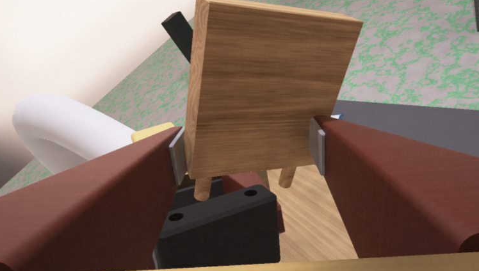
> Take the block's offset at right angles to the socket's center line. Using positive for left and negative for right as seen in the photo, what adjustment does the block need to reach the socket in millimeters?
+15.1 mm
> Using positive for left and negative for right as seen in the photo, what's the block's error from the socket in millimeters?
-15.1 mm
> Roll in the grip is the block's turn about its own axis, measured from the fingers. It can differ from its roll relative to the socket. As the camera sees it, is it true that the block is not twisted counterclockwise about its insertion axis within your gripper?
No
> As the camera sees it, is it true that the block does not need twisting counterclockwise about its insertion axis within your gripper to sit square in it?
Yes
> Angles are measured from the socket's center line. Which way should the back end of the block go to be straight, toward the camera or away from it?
Away from the camera, by 13°.
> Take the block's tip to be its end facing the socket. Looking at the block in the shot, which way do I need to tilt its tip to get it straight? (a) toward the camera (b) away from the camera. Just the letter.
a
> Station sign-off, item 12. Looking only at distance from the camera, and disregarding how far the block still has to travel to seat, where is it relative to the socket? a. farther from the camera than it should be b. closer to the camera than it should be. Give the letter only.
b
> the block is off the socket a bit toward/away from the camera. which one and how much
toward, 16.9 mm
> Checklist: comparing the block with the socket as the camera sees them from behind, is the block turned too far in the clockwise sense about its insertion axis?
Yes
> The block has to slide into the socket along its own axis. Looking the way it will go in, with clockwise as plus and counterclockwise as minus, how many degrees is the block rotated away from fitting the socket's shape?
+2°
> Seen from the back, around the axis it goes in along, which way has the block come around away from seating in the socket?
Clockwise
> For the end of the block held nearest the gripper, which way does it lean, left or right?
right
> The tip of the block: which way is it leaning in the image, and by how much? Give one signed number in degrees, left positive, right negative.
14°
